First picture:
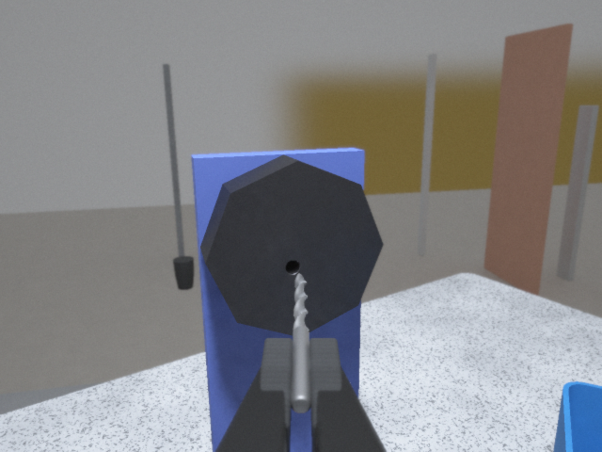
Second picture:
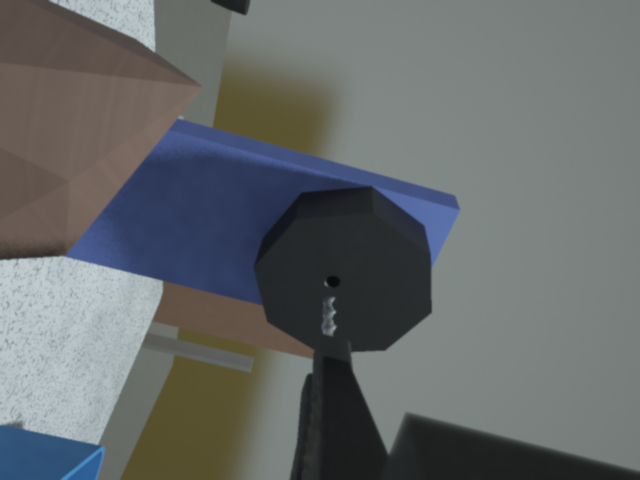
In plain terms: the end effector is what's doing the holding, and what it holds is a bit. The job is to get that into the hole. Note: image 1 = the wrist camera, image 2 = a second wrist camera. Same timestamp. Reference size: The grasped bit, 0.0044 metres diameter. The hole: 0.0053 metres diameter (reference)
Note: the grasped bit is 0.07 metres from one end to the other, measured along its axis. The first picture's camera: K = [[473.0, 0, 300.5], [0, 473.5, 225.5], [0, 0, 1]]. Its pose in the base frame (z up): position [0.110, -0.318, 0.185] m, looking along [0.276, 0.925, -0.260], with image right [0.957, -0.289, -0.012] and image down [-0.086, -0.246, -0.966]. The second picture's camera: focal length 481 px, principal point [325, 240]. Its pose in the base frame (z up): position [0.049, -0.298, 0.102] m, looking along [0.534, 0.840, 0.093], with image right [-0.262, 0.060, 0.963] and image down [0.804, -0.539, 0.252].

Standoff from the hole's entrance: 9.6 mm
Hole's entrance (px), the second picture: [332, 282]
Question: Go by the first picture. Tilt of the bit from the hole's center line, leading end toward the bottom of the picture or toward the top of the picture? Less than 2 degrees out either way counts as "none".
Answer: none
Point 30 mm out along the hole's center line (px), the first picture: [319, 298]
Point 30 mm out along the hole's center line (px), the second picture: [328, 340]
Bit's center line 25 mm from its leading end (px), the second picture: [329, 331]
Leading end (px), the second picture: [328, 298]
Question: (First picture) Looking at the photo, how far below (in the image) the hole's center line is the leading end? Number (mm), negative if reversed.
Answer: 0.9
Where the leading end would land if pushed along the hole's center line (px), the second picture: [330, 281]
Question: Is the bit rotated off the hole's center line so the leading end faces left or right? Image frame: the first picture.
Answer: Right
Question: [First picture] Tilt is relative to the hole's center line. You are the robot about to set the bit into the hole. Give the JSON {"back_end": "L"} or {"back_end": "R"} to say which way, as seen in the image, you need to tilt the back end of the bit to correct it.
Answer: {"back_end": "R"}
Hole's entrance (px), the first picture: [292, 267]
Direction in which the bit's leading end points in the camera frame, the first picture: [0.00, -0.28, 0.96]
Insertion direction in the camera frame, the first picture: [-0.29, -0.25, 0.93]
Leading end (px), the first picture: [301, 278]
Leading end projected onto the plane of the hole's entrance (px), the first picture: [293, 269]
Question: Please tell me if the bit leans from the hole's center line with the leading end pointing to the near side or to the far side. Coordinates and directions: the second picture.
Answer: Far side
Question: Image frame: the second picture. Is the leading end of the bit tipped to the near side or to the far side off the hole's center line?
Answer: Far side
